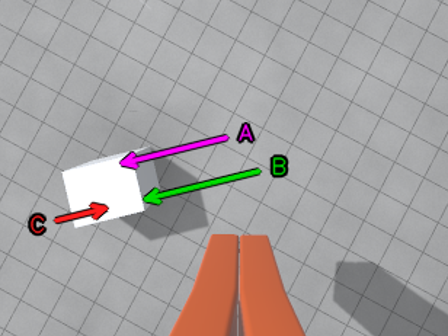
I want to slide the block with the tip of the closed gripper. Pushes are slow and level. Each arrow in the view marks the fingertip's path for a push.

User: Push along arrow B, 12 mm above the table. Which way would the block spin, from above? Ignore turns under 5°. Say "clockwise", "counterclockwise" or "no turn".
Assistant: clockwise

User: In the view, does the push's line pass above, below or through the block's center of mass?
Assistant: Below it

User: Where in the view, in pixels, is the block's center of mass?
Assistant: [115, 183]

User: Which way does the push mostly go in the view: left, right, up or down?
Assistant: left

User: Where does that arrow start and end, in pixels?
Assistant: From [258, 171] to [146, 199]
